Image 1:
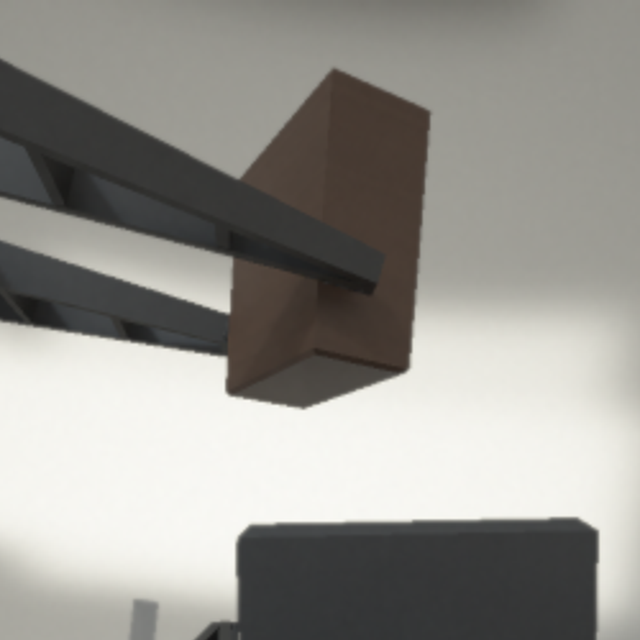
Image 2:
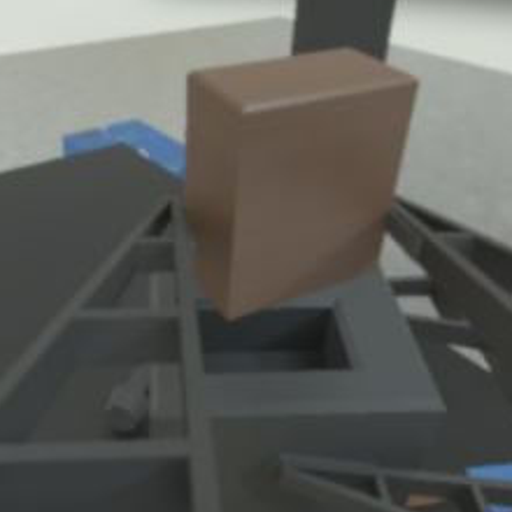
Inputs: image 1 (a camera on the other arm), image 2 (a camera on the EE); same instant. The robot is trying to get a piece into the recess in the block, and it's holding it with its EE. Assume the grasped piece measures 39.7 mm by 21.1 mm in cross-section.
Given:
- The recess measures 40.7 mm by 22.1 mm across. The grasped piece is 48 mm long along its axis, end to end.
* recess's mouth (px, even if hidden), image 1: [349, 532]
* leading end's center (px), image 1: [308, 386]
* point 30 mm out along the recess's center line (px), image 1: [347, 385]
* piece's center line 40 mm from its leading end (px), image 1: [322, 184]
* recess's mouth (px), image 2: [269, 333]
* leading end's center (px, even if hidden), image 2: [279, 270]
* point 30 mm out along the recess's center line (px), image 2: [280, 248]
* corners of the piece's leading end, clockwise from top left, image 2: [187, 267], [320, 229], [371, 272], [228, 320]
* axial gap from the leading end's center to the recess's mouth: 30.4 mm
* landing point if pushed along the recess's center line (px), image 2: [267, 356]
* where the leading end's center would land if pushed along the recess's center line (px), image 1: [310, 533]

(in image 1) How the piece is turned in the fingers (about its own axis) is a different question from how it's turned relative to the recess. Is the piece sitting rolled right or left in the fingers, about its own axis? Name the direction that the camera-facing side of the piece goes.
right

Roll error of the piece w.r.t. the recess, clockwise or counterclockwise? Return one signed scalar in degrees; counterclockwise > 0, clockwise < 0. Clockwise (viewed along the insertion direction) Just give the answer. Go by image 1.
24

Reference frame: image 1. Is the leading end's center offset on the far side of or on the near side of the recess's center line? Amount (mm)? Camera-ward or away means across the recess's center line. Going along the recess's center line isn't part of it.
far side, 0.5 mm

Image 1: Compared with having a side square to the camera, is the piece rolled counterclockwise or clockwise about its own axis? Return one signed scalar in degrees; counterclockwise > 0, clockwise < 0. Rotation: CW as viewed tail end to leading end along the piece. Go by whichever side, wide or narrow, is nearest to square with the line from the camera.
29

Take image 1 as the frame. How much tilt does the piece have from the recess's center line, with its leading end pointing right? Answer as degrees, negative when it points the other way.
-5

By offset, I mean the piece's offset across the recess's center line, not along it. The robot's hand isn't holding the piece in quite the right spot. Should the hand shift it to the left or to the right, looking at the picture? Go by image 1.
It should shift it to the right.

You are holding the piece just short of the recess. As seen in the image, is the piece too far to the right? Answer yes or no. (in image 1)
No

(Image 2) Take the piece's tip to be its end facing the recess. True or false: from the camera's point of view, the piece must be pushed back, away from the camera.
True

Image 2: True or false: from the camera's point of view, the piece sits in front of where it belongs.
True
